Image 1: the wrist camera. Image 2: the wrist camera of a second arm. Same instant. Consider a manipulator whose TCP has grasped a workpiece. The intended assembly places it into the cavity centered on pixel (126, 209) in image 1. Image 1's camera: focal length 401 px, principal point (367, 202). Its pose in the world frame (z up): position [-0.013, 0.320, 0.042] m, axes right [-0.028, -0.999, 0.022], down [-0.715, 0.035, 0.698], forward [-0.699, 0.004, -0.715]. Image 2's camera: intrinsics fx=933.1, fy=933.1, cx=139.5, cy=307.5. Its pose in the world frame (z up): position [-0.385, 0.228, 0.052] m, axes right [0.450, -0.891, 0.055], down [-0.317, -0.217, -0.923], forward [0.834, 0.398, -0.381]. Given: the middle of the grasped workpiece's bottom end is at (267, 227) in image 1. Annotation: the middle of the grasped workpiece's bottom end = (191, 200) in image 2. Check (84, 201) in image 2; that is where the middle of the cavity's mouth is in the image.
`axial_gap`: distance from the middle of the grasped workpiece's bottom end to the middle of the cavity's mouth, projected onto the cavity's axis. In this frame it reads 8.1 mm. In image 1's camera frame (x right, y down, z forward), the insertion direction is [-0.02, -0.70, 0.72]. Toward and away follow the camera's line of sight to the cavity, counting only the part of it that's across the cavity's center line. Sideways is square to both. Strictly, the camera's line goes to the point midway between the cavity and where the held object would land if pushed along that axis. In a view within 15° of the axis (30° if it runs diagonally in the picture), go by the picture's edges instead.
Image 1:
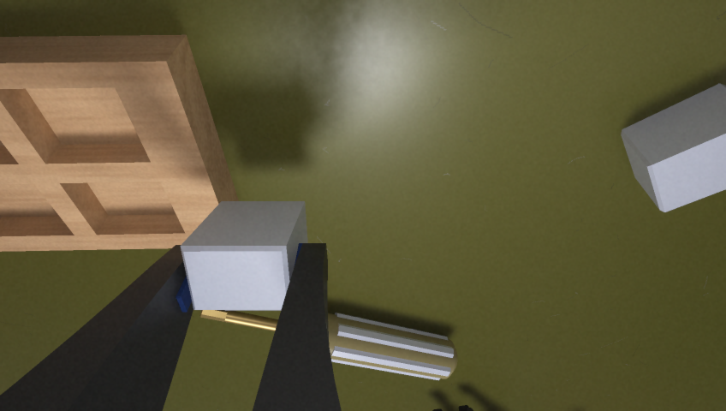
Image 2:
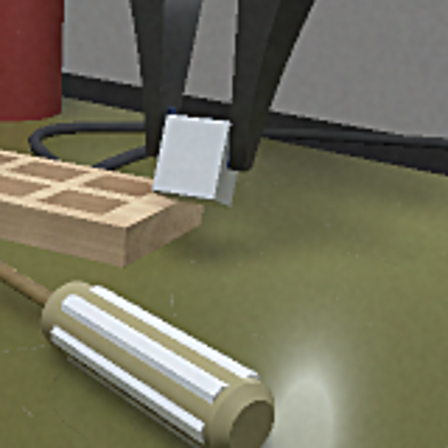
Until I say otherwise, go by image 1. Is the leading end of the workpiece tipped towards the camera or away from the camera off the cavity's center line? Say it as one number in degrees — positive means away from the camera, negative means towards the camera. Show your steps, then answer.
If it were straight, the workpiece would be seen about 49° from end-on
It's seen about 30° from end-on
Its tail end leans 49 - 30 = 19° towards the camera, so its leading end points away from the camera
Answer: 19
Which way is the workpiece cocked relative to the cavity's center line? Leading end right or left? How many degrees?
12° right
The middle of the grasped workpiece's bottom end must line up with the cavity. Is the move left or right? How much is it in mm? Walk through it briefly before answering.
Leading end at (267, 227), cavity at (126, 209)
Gap along the axis ≈ 8.1 mm
Pushed straight in, it lands at (271, 207)
Its miss has a component of 134.1 px right
Scale that way ≈ 3.6 px/mm
Offset = 134.1 / 3.6 = 37.2 mm
Answer: 37.2 mm left
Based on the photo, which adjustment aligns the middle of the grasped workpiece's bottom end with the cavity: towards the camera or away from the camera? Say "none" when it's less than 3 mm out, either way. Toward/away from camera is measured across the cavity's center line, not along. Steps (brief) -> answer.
Image 1: leading end at (267, 227), cavity at (126, 209)
Image 2: leading end at (191, 200), cavity at (84, 201)
Let g be the gap along the axis, d the offset away from image 1's camera, and s the offset to the right in image 1
s ≈ 37.2 mm
In image 1 it looks -10.4 mm out along the axis: 0.79 g + 0.6 d - 0.1 s = -10.4
In image 2 it looks 36.8 mm across the axis (right is positive): -0.87 d + 0.49 s = 36.8
Solving: g = 7.8 mm, d = -21.3 mm
Answer: Away
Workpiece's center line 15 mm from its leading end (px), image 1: (252, 253)
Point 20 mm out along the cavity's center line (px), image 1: (95, 264)
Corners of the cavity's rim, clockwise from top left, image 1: (59, 183), (160, 181), (185, 233), (96, 234)
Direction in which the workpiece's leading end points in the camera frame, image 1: [0.01, -0.38, 0.92]
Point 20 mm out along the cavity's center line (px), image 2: (85, 147)
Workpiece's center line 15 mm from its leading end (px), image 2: (199, 158)
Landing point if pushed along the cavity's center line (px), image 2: (189, 223)
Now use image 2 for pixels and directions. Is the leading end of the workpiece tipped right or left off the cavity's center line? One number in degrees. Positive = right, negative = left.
-8
